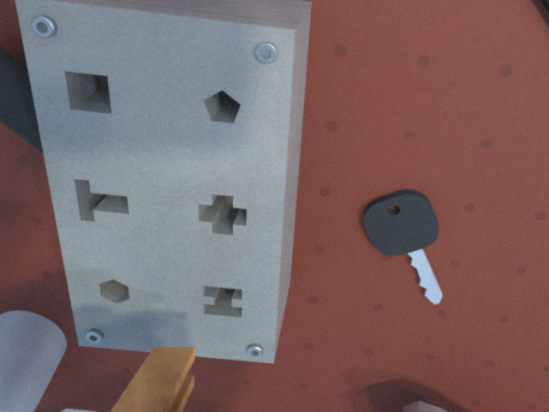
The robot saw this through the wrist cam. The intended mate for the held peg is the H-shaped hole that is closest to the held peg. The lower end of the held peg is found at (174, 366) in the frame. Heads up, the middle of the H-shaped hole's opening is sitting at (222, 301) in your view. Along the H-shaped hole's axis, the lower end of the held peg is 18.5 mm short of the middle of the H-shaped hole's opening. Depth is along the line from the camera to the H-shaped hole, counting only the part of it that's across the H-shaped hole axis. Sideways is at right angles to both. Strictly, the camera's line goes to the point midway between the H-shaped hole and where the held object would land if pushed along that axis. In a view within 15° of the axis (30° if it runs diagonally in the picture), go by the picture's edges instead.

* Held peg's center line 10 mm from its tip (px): (157, 396)
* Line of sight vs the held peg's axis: 36 deg
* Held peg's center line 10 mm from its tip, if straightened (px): (155, 410)
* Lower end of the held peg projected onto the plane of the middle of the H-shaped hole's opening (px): (200, 303)

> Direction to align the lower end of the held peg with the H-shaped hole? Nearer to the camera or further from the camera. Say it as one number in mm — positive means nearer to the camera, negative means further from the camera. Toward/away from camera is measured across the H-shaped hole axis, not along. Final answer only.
2.8

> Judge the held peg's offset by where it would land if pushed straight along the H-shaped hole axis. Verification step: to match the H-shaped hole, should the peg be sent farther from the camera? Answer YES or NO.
NO

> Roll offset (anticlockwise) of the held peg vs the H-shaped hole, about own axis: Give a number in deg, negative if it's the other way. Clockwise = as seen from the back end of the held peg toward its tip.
3

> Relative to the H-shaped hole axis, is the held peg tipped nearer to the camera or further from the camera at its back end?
Nearer

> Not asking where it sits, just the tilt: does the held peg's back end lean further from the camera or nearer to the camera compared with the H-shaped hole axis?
Nearer
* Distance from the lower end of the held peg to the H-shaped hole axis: 6.1 mm
